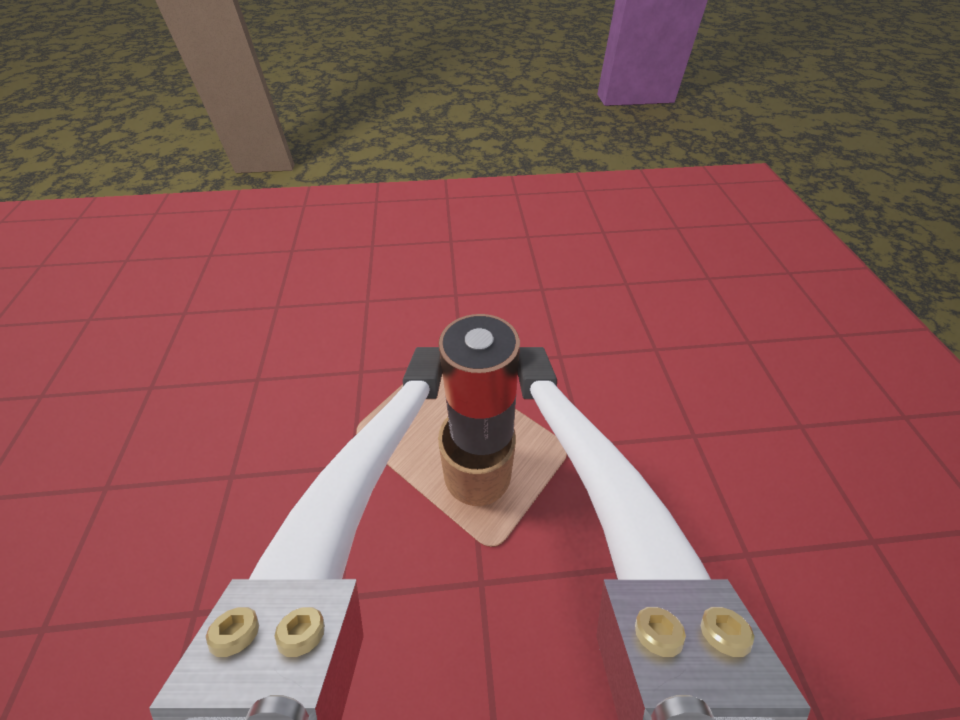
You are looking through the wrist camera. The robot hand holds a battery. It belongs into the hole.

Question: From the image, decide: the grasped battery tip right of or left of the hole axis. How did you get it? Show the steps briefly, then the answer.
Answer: Lower end at (481,426), hole at (477,436)
Gap along the axis ≈ 1.9 mm
Pushed straight in, it lands at (481,429)
Its miss has a component of 4.8 px right
Scale that way ≈ 2.46 px/mm
Offset = 4.8 / 2.46 = 2.0 mm
Final answer: right

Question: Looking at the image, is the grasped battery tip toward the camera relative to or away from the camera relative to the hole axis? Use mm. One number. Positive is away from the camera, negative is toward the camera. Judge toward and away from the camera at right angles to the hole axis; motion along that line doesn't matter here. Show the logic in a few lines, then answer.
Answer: Lower end at (481,426), hole at (477,436)
Gap along the axis ≈ 1.9 mm
Pushed straight in, it lands at (481,429)
Its miss has a component of 7.4 px away from the camera
Scale that way ≈ 2.19 px/mm
Offset = 7.4 / 2.19 = 3.4 mm
Final answer: 3.4

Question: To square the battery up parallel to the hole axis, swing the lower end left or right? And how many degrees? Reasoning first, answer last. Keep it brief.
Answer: Lower end at (481,426)
50 mm back along its center line: (479,340)
If it were straight, that would be at (482,347)
The difference has a component of 3.3 px left
At about 3.16 px/mm, that's 3.3 / 3.16 = 1.0 mm
Its top leans asin(1.0 / 50) = 1° that way, so its lower end points right
Final answer: 1° left

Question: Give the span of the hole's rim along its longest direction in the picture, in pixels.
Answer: 70

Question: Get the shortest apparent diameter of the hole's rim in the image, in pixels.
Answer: 63

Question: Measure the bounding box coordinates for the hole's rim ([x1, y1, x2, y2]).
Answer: [442, 406, 512, 469]

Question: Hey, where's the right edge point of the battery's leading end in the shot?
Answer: (514,426)

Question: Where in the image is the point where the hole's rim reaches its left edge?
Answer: (442,436)

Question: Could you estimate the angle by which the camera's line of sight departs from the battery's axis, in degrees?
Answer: 33

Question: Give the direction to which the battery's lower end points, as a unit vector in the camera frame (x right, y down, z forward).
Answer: [0.02, 0.66, 0.75]

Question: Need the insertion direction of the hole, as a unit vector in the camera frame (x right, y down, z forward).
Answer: [0.00, 0.62, 0.79]
